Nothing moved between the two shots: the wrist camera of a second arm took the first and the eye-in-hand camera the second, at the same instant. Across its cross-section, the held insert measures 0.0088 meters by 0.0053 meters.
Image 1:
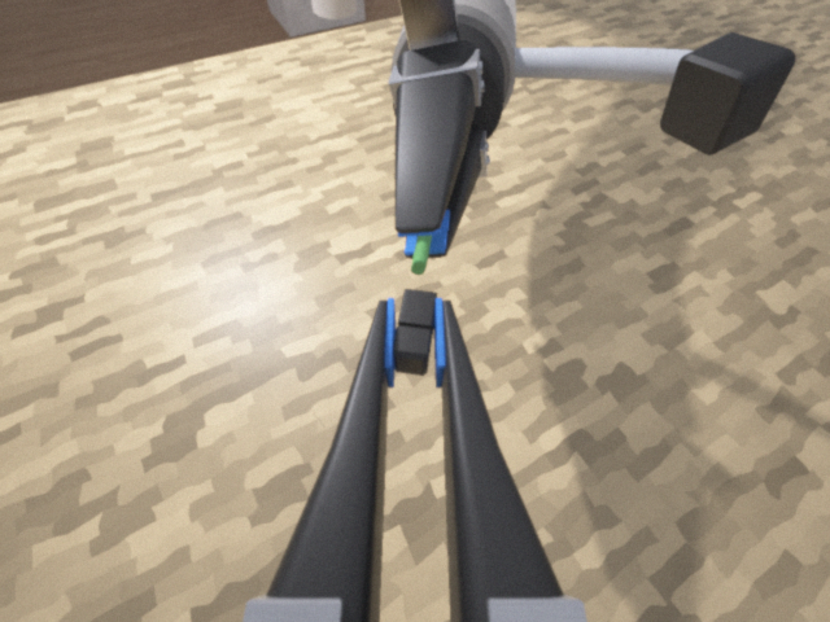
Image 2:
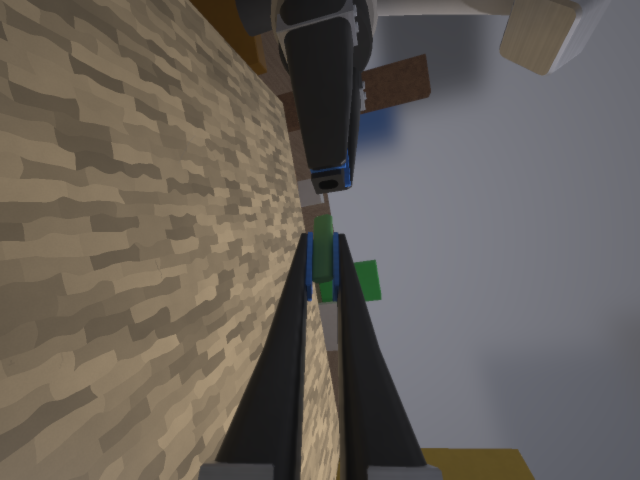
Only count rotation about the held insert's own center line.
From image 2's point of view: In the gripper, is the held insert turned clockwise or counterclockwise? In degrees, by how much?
Counterclockwise, 26.5°

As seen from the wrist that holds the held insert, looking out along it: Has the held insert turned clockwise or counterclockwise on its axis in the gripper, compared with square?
Counterclockwise

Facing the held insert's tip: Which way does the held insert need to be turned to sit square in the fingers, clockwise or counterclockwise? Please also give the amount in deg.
Counterclockwise, 26.5°

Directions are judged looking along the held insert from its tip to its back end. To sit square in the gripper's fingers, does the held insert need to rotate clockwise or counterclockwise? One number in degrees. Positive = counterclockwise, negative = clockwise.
26.5
